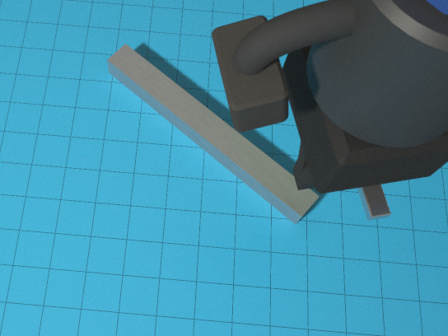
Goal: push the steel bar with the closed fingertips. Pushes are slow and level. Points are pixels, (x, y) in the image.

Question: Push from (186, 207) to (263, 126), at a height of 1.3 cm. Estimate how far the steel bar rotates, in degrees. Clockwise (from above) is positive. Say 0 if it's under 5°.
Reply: -29
